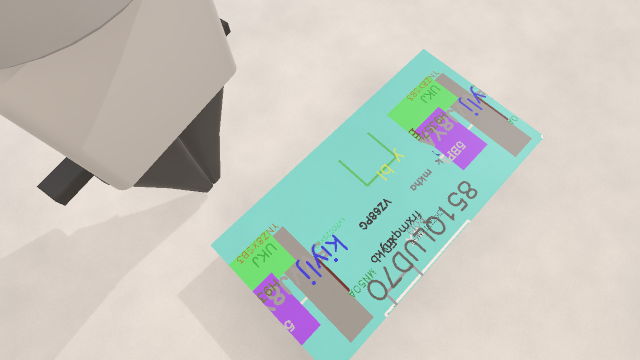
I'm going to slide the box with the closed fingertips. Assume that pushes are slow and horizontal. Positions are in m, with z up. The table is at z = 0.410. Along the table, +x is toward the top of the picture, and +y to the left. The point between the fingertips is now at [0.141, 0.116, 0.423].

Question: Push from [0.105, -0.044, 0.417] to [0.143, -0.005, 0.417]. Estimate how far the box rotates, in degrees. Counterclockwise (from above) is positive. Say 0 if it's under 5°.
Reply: 21
